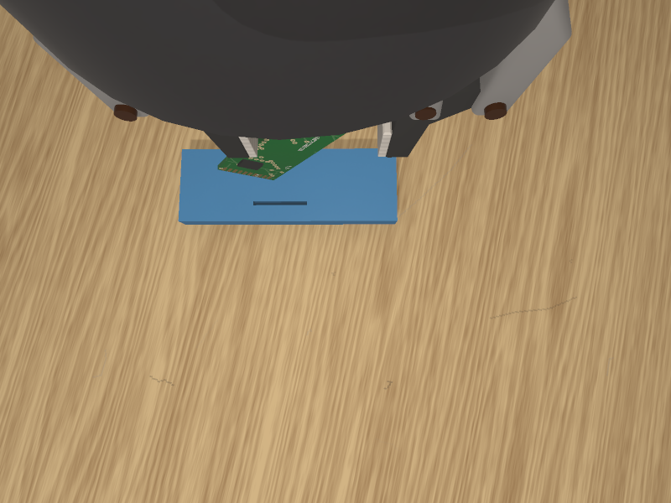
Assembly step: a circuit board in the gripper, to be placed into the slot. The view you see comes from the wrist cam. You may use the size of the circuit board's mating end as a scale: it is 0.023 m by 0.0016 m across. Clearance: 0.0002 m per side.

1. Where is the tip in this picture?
(246, 173)
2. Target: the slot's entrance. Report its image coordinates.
(280, 203)
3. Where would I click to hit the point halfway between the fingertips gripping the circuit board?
(317, 127)
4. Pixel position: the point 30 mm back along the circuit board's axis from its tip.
(280, 146)
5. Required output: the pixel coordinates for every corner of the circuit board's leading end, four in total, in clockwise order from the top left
(217, 165), (273, 176), (273, 180), (217, 169)
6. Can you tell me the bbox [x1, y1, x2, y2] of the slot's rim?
[253, 201, 307, 205]
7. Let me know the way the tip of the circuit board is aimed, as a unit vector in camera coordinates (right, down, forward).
[-0.55, 0.13, 0.82]
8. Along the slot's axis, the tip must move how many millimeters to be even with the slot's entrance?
17 mm
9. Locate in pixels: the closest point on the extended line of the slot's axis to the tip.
(273, 192)
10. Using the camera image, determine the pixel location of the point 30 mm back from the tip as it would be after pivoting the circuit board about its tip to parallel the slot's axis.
(224, 143)
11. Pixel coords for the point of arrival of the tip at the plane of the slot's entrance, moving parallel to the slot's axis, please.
(256, 185)
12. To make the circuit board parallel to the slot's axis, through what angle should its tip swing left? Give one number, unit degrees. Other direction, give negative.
-34.3
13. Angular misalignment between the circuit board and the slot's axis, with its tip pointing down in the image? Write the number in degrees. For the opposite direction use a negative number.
+1.5
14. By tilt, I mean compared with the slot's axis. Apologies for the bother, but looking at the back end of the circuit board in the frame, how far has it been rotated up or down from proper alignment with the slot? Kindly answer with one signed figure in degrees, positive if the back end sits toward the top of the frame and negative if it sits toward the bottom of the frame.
+1.5°
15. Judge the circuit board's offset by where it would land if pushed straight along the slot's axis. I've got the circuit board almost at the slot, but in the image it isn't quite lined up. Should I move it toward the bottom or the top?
bottom
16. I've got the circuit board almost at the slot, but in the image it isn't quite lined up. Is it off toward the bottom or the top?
top
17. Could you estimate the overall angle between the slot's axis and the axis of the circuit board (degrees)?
34.4 deg
